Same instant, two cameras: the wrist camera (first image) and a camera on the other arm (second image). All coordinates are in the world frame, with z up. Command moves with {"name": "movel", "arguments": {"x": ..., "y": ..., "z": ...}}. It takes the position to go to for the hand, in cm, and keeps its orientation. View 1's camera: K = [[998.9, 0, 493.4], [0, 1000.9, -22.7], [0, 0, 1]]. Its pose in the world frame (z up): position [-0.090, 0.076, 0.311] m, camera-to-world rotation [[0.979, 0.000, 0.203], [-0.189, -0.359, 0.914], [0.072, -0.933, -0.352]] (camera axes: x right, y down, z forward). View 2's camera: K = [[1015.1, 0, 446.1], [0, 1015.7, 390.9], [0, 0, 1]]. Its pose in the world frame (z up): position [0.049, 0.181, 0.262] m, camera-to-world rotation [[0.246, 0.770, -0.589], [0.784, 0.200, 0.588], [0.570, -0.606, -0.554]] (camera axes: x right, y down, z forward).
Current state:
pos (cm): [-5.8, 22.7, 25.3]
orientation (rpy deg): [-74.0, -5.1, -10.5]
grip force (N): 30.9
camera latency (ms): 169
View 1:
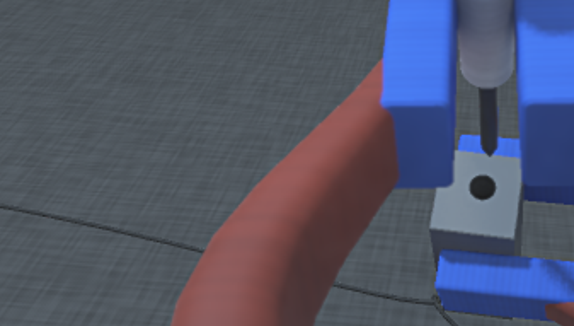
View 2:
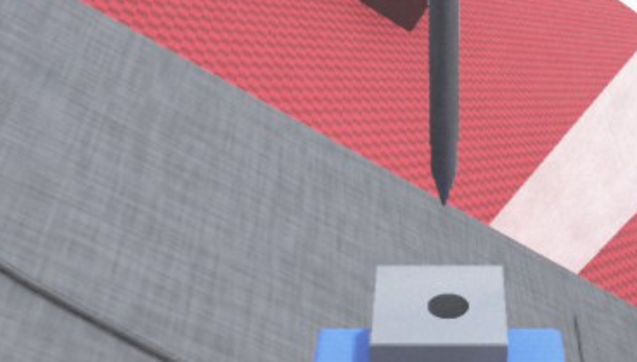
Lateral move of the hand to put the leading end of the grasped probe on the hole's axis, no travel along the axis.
{"name": "movel", "arguments": {"x": -6.0, "y": 22.8, "z": 25.3}}
